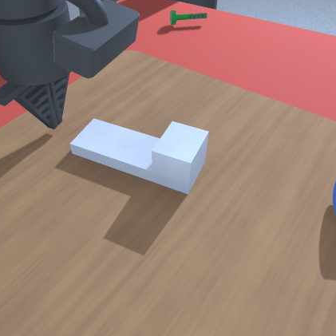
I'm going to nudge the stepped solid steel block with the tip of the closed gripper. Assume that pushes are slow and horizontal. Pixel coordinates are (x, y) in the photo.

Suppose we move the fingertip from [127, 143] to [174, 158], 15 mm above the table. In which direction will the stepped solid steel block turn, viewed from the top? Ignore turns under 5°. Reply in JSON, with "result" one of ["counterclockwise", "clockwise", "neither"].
{"result": "neither"}
